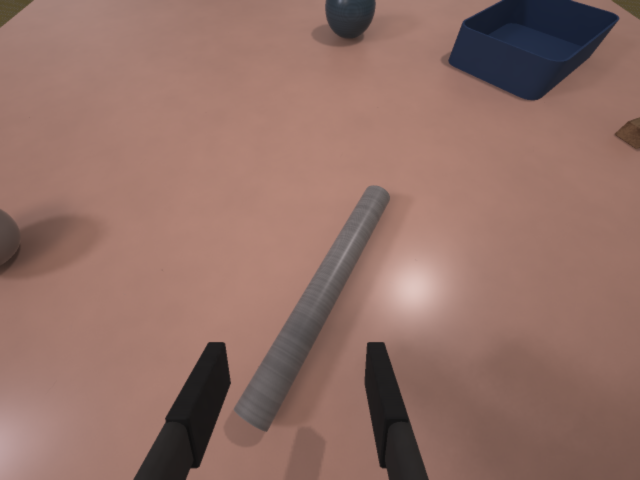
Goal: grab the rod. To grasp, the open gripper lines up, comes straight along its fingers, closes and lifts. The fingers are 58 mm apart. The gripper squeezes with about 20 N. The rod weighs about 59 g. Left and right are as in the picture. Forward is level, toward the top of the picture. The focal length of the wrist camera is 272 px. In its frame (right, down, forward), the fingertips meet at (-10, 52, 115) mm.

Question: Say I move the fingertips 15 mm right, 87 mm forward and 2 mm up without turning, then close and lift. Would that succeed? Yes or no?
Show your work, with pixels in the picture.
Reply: Open fingertips: (278, 199) and (378, 199)
Their height above the table: 61 mm
Way in: clear.
Between the pads: nothing. They close 42 mm to the side of it.
Answer: No

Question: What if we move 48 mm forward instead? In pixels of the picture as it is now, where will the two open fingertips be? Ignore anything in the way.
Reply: (244, 262) and (357, 262)

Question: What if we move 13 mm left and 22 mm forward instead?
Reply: (209, 311) and (334, 311)
